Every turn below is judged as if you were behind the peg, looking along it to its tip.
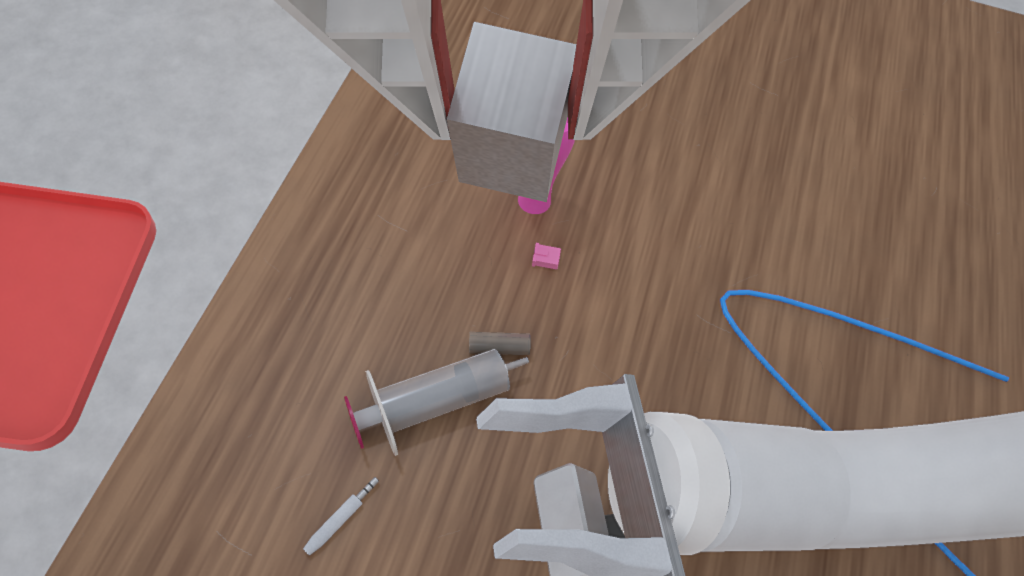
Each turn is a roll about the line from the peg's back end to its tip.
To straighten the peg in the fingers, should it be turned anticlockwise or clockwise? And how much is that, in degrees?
14° anticlockwise
